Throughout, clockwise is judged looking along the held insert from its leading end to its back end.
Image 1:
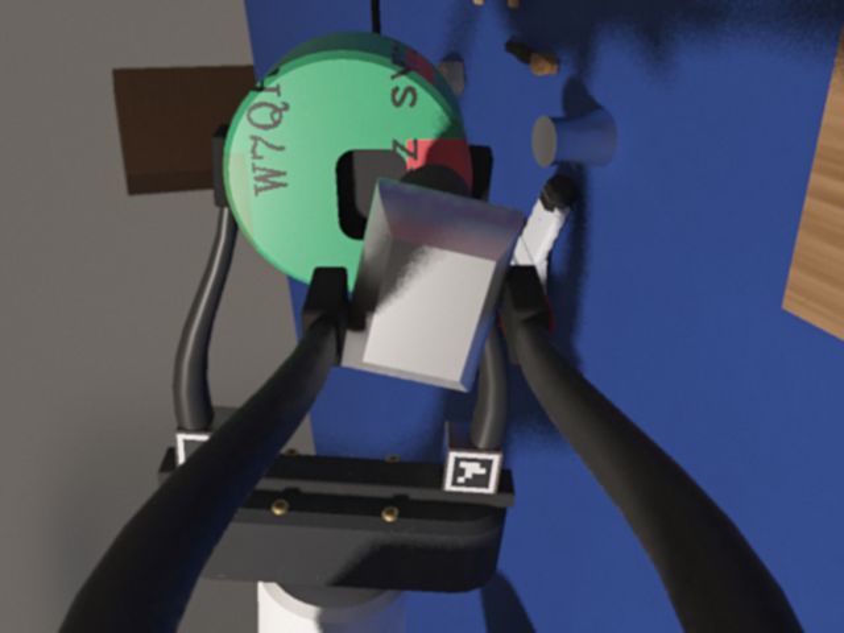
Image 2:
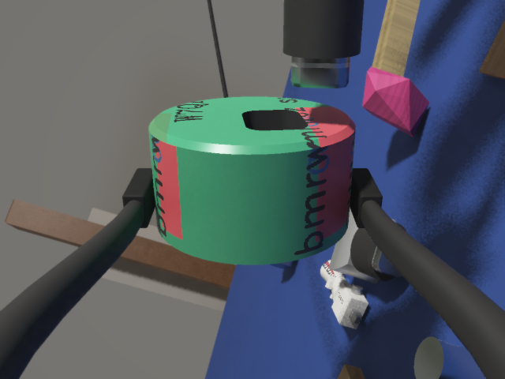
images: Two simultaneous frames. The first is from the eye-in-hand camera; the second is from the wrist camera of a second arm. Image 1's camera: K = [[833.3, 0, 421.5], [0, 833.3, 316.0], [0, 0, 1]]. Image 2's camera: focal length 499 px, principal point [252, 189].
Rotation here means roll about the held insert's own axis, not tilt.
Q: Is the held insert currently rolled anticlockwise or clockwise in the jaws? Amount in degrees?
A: 14° anticlockwise

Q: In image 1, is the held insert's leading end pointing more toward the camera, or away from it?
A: Away
